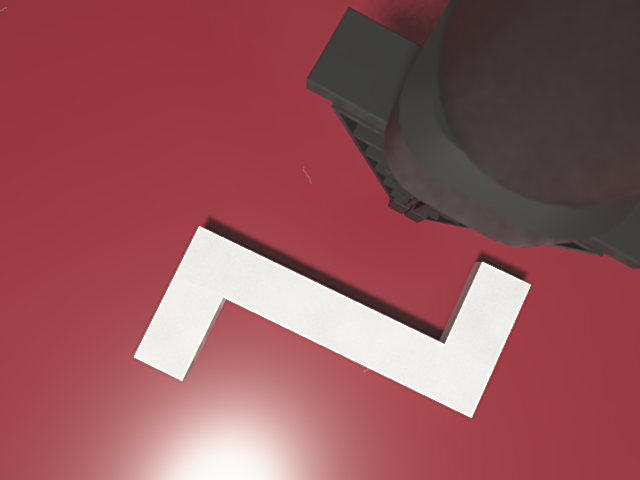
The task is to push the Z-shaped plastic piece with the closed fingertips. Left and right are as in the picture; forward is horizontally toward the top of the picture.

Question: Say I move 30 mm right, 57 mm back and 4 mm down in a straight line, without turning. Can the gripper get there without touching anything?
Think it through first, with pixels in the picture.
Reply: Path of the gripper's tip: [409, 203] to [475, 331]
Height above the table: 6 mm to 2 mm
After 38 mm, a finger hits the Z-shaped plastic piece at [475, 278].
Answer: No
